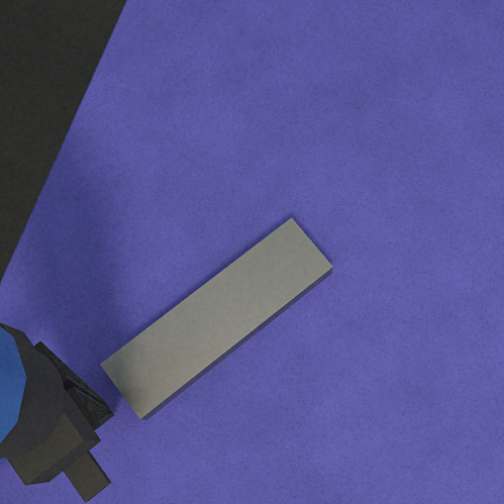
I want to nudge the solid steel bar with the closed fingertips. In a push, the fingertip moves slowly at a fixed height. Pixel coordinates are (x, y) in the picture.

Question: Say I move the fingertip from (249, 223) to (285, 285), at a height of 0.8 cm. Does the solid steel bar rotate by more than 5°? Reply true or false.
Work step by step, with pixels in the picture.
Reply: In the picture, it goes mostly down.
The center of mass is at (220, 317).
The push's line passes right of the center of mass.
Pushing down, right of the center of mass, turns it clockwise.
Answer: true
